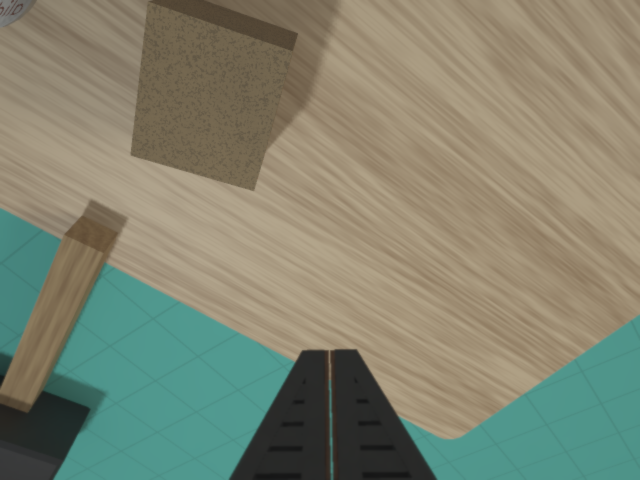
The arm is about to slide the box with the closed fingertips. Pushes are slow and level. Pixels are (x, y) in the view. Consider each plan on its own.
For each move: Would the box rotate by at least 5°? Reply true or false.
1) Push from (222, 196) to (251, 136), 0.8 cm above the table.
true
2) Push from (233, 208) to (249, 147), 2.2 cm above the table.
true
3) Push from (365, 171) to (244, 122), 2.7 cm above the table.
true
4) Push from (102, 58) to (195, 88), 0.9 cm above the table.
true
